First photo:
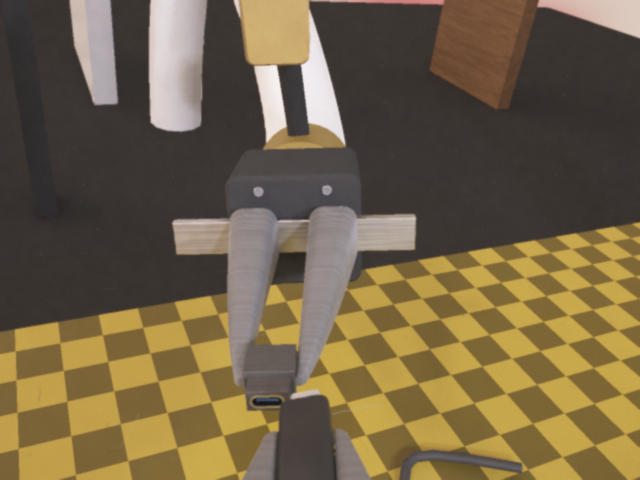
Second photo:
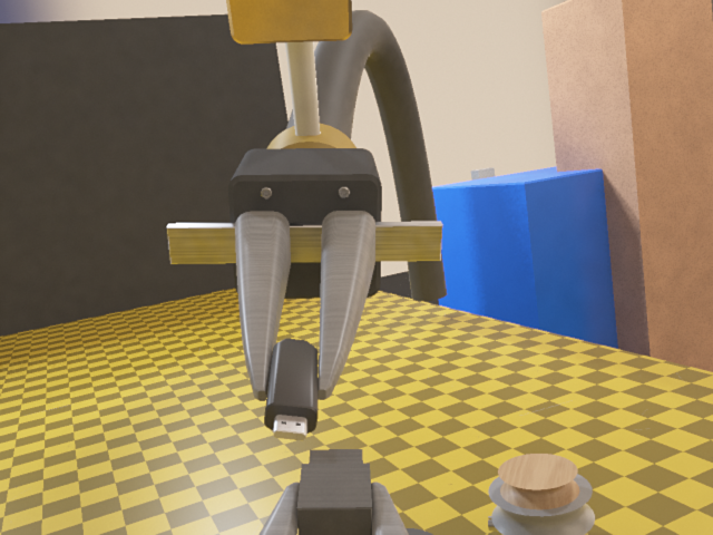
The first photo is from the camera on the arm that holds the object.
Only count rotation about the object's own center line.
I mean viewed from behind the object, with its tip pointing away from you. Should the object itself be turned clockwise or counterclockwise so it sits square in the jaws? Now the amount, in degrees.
9.3° clockwise

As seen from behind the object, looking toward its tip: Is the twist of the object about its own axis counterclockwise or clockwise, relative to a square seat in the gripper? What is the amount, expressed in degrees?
9.3° counterclockwise

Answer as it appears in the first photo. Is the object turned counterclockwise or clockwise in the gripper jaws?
counterclockwise
